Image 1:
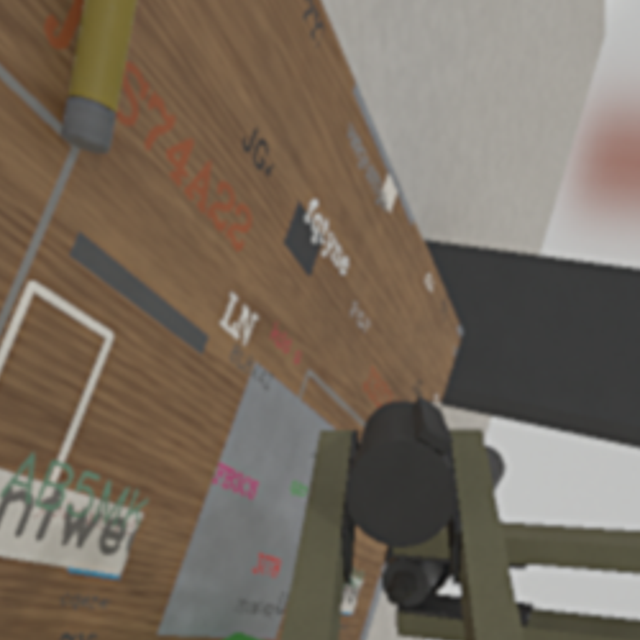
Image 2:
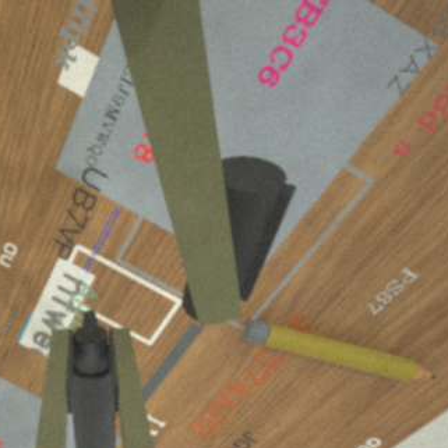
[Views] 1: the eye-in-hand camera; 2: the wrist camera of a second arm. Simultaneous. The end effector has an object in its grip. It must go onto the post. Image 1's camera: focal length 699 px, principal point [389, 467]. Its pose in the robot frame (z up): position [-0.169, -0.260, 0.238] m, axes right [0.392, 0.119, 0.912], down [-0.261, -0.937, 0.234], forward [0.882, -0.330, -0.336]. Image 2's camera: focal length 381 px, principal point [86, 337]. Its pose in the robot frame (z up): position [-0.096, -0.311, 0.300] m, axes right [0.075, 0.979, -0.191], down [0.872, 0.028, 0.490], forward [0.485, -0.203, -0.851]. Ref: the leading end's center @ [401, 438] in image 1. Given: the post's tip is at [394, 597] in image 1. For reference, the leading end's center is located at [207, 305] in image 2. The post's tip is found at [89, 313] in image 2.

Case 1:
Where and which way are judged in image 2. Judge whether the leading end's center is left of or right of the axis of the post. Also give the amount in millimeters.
Right, 35.1 mm
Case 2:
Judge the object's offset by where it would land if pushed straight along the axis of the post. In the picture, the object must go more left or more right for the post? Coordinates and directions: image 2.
More left
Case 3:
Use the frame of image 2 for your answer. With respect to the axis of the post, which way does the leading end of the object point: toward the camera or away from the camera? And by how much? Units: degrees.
Away, 15°
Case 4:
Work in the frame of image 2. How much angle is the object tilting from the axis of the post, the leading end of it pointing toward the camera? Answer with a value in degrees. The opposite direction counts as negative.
-15
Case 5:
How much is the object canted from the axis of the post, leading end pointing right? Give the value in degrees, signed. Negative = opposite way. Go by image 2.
-3
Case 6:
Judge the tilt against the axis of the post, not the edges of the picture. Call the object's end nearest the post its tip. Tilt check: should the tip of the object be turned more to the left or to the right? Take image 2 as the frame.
right
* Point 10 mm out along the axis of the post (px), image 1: [381, 618]
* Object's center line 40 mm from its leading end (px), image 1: [401, 494]
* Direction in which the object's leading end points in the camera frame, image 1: [0.02, -0.23, 0.97]
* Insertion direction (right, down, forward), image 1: [0.28, -0.23, 0.93]
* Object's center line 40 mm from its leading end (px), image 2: [247, 175]
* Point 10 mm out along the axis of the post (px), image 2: [88, 284]
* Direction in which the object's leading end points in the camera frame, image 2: [0.04, 0.62, 0.78]
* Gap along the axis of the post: 3.6 mm
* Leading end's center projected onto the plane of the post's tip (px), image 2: [206, 315]
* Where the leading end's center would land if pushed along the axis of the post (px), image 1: [405, 435]
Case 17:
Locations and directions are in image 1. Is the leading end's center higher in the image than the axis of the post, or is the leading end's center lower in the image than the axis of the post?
Higher
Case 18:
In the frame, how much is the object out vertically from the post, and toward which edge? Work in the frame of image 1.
35.1 mm, toward the top edge
